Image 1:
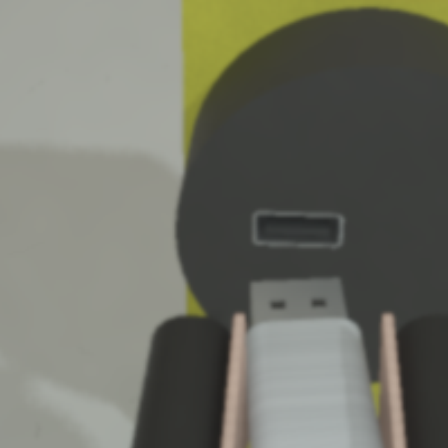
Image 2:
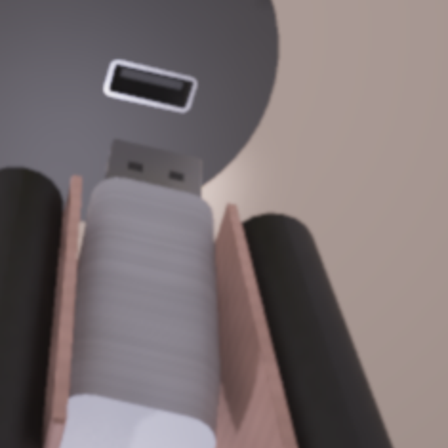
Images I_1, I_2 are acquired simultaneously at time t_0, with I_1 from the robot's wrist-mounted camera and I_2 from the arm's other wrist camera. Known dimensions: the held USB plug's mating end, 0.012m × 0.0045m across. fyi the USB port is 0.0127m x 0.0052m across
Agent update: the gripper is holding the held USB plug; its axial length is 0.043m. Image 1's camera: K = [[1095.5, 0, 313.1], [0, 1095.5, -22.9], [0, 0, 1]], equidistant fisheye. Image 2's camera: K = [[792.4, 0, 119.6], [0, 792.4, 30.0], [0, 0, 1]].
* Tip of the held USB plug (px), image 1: [295, 292]
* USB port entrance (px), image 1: [297, 229]
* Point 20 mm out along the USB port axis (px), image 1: [295, 312]
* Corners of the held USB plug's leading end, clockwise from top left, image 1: [250, 281], [339, 276], [339, 303], [251, 307]
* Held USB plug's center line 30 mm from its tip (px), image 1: [314, 445]
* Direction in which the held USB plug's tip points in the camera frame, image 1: [-0.09, -0.33, 0.94]
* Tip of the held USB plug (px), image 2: [153, 161]
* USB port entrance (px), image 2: [150, 86]
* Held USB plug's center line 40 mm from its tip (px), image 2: [133, 413]
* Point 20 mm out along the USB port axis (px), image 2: [157, 155]
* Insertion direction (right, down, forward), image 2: [-0.01, -0.38, 0.92]
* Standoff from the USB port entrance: 18.2 mm
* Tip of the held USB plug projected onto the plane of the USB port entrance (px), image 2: [148, 97]
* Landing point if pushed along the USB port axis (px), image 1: [297, 218]

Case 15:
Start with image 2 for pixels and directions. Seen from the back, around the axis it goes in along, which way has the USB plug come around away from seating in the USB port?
Counterclockwise

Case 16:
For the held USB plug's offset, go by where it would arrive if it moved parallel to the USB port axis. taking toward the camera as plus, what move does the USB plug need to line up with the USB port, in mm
+1.9 mm

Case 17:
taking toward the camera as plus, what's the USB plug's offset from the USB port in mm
-1.9 mm

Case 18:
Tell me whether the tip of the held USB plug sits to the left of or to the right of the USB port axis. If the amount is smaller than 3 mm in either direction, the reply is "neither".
neither

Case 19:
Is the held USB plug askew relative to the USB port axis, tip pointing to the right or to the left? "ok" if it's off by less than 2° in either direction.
Right

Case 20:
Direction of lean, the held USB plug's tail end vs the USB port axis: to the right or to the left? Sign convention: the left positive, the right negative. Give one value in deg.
+5
